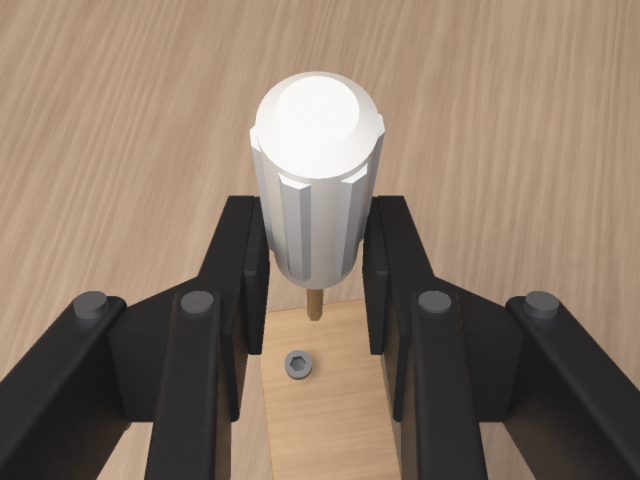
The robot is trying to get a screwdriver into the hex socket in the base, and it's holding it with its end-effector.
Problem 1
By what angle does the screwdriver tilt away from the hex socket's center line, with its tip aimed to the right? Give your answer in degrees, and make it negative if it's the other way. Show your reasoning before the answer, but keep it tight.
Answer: Tip at (314, 315)
50 mm back along its center line: (315, 250)
If it were straight, that would be at (314, 260)
The difference has a component of 1.4 px to the right
At about 4.86 px/mm, that's 1.4 / 4.86 = 0.3 mm
Its back end leans asin(0.3 / 50) = 0° that way
So: 0
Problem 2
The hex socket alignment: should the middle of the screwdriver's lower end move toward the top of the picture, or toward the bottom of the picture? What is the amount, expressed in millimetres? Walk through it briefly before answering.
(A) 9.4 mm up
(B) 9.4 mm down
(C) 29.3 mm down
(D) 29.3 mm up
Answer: Tip at (314, 315), hex socket at (298, 363)
Gap along the axis ≈ 25.9 mm
Pushed straight in, it lands at (314, 333)
Its miss has a component of 30.2 px toward the top of the picture
Scale that way ≈ 3.21 px/mm
Offset = 30.2 / 3.21 = 9.4 mm
So: B
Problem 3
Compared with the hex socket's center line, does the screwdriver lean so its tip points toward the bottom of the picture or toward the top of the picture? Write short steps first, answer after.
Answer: Tip at (314, 315)
50 mm back along its center line: (315, 250)
If it were straight, that would be at (314, 260)
The difference has a component of 10.6 px toward the top of the picture
At about 4.62 px/mm, that's 10.6 / 4.62 = 2.3 mm
Its back end leans asin(2.3 / 50) = 3° that way, so its tip points toward the bottom of the picture
So: down
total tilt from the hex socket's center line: 3°
